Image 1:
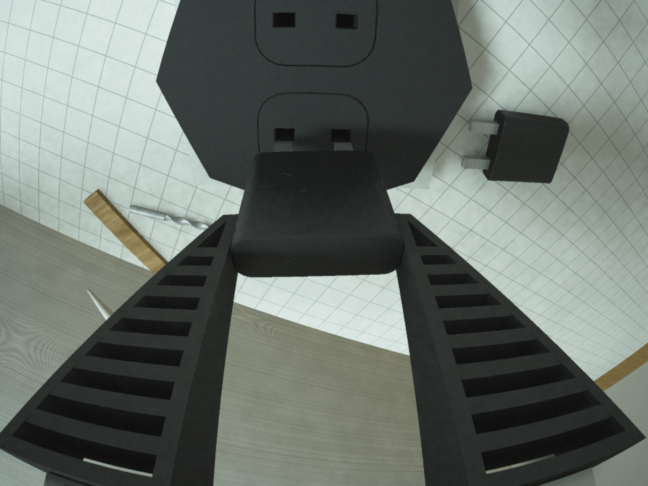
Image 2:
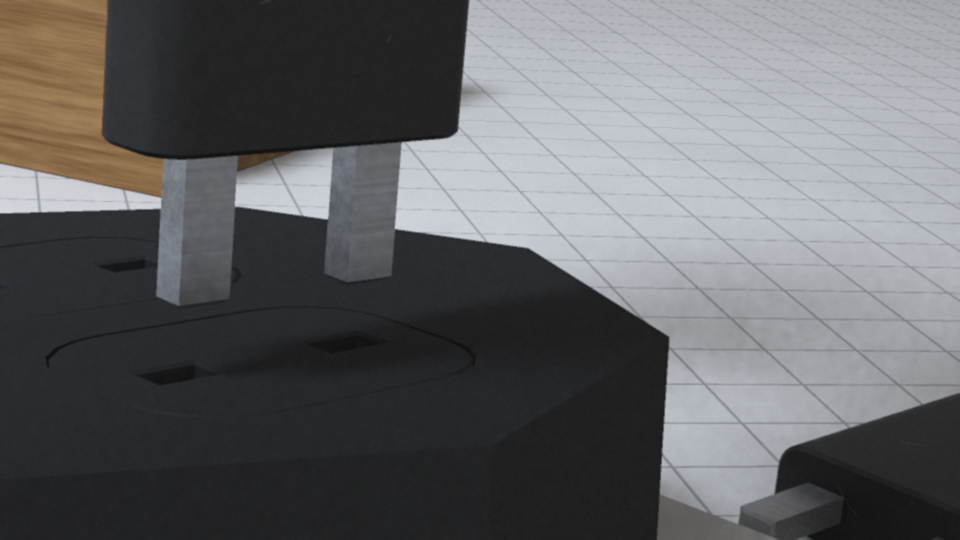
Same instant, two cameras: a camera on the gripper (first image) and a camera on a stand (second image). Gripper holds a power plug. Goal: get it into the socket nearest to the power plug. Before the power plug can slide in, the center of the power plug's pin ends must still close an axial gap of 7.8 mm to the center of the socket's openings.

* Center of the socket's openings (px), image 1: (312,135)
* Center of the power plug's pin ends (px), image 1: (313,147)
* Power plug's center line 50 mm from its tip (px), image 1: (316,228)
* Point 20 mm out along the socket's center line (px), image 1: (312,155)
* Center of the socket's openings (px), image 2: (264,356)
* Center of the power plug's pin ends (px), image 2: (278,290)
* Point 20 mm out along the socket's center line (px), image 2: (267,174)
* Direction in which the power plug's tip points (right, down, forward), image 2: [-0.09, 0.97, 0.25]
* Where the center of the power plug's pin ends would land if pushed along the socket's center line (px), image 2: (276,360)
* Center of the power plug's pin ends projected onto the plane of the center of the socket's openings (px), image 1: (313,139)
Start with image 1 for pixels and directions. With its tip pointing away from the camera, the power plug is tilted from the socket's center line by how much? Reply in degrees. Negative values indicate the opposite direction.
-3
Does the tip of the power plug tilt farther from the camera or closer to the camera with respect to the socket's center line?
Closer
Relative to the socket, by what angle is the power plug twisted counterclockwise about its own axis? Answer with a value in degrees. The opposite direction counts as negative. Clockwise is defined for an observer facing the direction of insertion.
2
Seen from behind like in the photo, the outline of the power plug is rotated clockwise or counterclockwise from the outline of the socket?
counterclockwise
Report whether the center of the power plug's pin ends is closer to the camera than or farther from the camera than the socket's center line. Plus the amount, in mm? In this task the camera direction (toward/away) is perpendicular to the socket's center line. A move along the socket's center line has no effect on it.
Farther, 2.0 mm
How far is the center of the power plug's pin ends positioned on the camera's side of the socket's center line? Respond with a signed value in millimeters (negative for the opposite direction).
-2.0
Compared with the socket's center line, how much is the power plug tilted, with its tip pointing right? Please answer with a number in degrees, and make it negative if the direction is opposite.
-1
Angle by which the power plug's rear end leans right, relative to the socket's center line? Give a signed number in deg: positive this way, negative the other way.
1
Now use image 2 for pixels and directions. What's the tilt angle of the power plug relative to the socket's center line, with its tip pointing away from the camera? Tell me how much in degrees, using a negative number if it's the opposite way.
1
